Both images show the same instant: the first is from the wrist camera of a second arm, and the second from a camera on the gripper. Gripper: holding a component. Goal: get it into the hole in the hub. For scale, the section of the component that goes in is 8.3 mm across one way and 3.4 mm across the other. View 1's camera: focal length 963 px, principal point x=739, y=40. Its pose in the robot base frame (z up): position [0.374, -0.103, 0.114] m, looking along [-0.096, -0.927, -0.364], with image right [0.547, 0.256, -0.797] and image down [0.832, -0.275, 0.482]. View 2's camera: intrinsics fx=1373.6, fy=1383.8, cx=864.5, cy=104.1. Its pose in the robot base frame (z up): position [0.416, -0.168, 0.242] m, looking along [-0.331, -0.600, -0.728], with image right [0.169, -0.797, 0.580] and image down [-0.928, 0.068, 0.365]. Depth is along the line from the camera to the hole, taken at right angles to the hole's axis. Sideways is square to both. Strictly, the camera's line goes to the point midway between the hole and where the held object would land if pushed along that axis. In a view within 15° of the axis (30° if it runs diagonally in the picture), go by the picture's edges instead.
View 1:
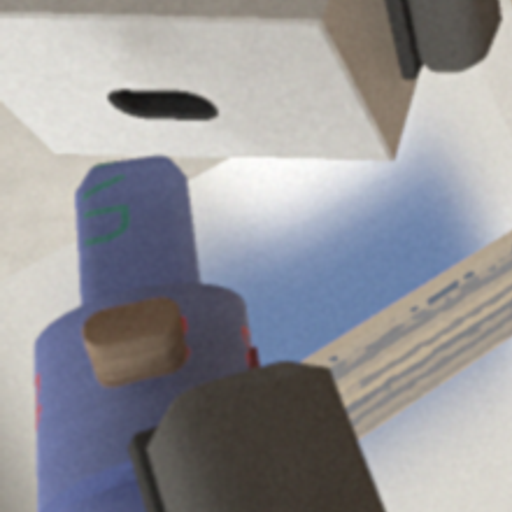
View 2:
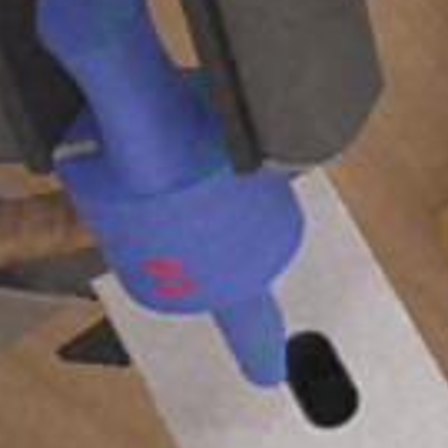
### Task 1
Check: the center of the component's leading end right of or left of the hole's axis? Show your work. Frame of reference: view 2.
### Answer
Tip at x=271, y=359, hole at x=318, y=379
Gap along the axis ≈ 8.1 mm
Pushed straight in, it lands at x=287, y=380
Its miss has a component of 30.4 px left
Scale that way ≈ 11.25 px/mm
Offset = 30.4 / 11.25 = 2.7 mm
So: left
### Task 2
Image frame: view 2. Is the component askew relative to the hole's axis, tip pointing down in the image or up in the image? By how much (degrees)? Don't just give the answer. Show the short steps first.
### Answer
Tip at x=271, y=359
30 mm back along its center line: x=147, y=113
If it were straight, that would be at x=188, y=257
The difference has a component of 156.6 px up in the image
At about 13.61 px/mm, that's 156.6 / 13.61 = 11.5 mm
Its back end leans asin(11.5 / 30) = 23° that way, so its tip points down in the image
So: down, 23°
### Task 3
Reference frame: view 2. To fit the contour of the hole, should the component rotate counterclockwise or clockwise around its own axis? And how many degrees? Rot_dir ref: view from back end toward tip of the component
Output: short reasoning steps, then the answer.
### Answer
Across its tip, its midline runs from x=256, y=363 to x=286, y=356
Matched to the hole, that would run from x=257, y=367 to x=285, y=352
So it's rolled about 20° clockwise
So: counterclockwise, 20°
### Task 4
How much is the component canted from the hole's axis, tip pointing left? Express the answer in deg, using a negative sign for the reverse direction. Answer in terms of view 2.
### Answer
-11
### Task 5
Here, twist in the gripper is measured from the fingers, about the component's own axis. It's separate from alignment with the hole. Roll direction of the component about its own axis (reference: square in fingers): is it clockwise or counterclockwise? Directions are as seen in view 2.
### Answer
counterclockwise
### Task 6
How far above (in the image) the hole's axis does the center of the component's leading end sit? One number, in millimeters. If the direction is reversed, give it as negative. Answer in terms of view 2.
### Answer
-0.2
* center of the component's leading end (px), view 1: x=130, y=166
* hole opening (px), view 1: x=163, y=105
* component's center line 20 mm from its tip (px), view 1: x=150, y=382
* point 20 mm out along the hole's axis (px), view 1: x=66, y=307
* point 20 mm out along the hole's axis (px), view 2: x=278, y=324
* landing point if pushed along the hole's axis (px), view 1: x=166, y=91
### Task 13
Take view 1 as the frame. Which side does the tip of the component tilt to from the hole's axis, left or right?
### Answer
left
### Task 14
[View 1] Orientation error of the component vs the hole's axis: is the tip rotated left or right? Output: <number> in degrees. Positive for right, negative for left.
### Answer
-22
